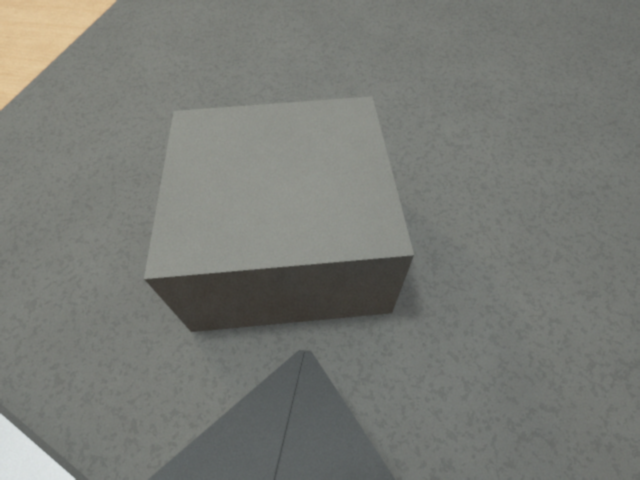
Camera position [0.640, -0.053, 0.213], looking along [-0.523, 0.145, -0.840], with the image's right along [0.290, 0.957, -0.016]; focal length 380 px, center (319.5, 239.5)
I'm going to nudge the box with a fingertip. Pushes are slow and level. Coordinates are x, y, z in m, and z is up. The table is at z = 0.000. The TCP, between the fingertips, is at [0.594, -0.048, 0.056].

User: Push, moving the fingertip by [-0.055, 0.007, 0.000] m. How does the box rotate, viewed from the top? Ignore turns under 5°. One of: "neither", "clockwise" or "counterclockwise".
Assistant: neither

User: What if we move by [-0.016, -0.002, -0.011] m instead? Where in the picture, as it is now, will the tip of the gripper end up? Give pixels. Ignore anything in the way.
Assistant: [292, 329]

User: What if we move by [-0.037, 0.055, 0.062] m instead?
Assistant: [420, 151]

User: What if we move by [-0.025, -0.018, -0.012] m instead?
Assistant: [254, 322]

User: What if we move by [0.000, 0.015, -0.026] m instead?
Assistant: [338, 360]

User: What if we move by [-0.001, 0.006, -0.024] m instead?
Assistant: [319, 364]
